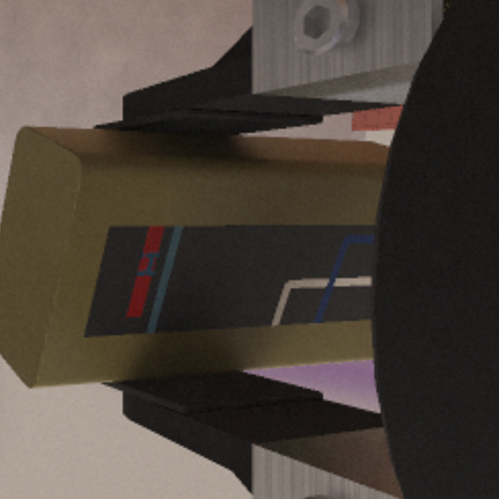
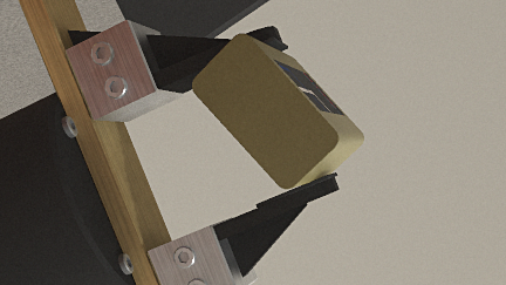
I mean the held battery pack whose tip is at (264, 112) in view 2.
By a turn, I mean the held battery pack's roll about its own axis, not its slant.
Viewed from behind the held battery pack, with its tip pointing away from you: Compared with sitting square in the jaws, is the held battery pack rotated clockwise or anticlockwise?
Clockwise
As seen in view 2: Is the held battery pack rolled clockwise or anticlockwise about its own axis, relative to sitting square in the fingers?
Anticlockwise
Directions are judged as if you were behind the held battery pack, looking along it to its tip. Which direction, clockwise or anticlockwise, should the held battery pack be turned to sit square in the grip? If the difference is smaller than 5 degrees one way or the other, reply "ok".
Anticlockwise
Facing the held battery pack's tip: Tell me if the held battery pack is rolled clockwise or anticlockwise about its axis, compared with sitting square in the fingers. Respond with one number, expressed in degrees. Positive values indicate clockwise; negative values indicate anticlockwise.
-21
